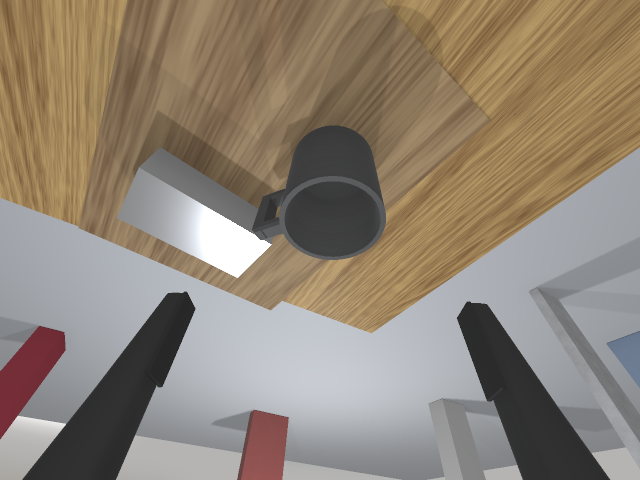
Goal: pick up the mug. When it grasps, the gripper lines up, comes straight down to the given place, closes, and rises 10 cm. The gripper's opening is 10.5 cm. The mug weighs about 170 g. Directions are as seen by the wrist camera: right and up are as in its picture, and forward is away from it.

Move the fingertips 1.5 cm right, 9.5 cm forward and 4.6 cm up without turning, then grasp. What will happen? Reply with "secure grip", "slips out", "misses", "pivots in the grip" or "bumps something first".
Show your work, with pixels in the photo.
Open fingertips: (271, 209) and (416, 213)
Their height above the table: 5.8 cm
Way in: clear.
The fingers overlap it by 2.0 cm from their tips.
Width at the pads: 6.9 cm
Once gripped, the pads press on it head-on.
Weight: about 170 g
Center of mass: (325, 189), 0.6 cm horizontally from the middle of where it's gripped
The pads can hold that.
Answer: secure grip

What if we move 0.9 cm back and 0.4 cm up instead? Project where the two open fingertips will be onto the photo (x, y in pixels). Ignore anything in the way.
(180, 293) and (474, 304)

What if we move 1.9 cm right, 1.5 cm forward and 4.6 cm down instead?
(250, 396) and (487, 406)
